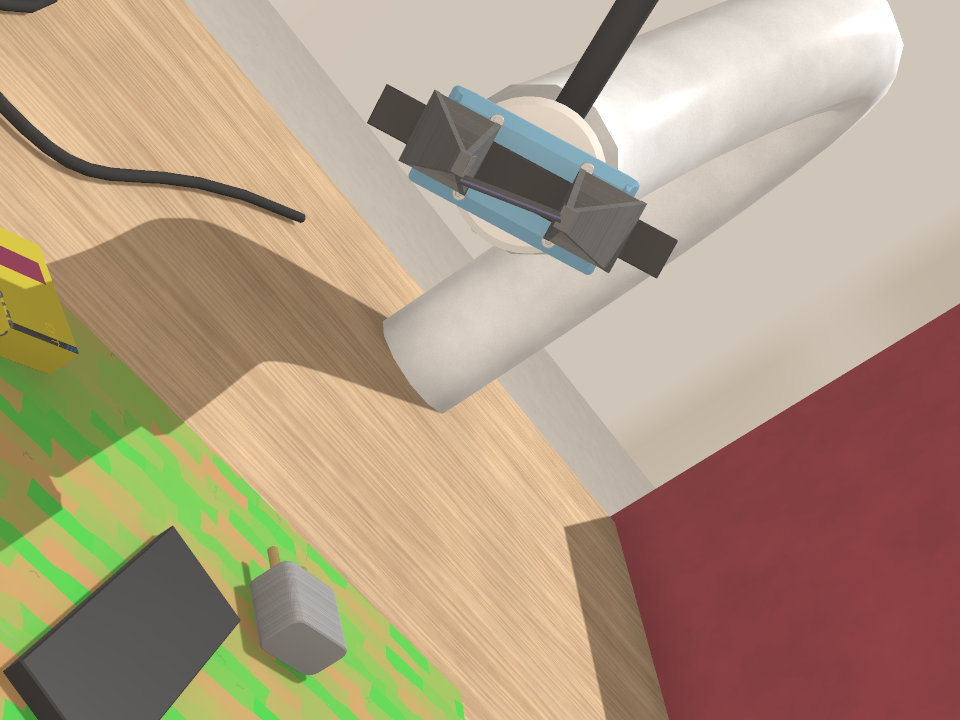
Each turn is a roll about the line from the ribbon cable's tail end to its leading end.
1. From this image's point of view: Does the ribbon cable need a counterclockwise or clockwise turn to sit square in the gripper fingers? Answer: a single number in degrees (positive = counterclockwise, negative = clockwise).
-7

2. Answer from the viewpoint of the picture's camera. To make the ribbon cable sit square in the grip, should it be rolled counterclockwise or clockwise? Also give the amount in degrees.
Clockwise, 7 deg
